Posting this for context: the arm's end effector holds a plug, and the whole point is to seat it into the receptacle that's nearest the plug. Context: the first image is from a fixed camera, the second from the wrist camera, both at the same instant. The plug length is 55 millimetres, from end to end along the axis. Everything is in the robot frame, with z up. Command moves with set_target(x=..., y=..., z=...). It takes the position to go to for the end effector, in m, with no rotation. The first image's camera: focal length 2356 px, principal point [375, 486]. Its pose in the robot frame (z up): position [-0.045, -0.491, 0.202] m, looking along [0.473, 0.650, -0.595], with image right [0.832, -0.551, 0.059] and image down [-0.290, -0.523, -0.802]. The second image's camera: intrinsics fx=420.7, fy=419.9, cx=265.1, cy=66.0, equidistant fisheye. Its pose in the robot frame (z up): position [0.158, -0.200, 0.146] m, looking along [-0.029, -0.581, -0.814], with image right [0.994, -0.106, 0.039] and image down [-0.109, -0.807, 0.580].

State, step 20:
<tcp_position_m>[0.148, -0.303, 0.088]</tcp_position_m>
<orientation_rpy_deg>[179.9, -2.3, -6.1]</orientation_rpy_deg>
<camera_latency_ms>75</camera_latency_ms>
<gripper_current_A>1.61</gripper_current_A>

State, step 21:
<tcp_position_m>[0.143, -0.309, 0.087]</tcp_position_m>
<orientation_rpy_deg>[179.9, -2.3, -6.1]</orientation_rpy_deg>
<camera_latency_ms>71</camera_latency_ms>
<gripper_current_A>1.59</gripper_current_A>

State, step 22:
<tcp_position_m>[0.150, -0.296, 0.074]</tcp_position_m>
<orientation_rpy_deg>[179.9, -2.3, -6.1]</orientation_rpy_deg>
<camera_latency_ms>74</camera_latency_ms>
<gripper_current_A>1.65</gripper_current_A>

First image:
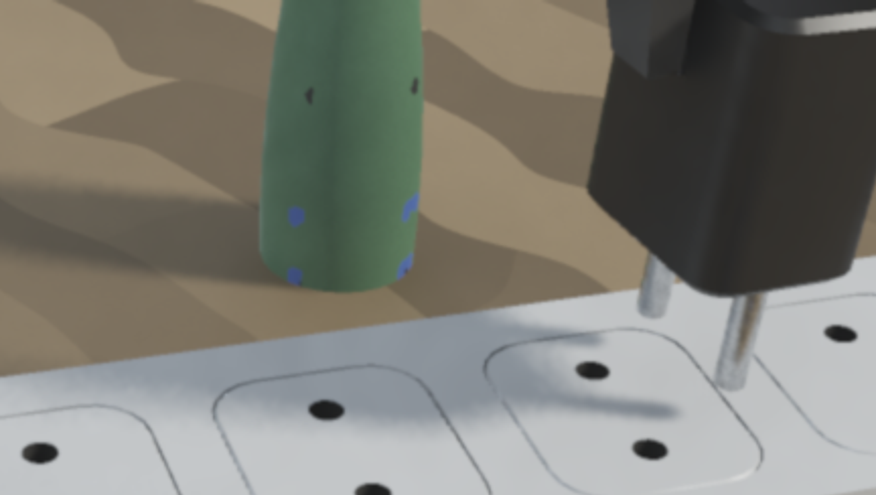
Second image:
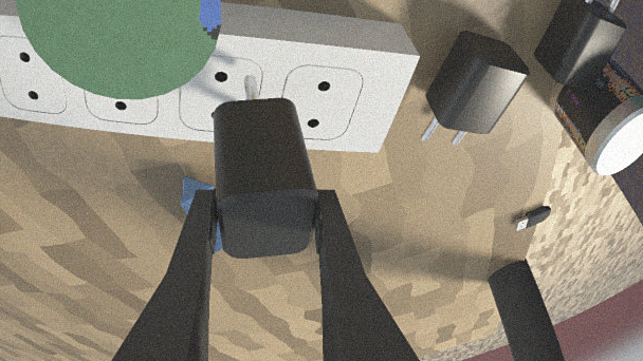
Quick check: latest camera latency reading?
74 ms
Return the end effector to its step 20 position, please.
set_target(x=0.148, y=-0.303, z=0.088)
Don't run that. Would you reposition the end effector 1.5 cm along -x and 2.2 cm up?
set_target(x=0.135, y=-0.296, z=0.096)
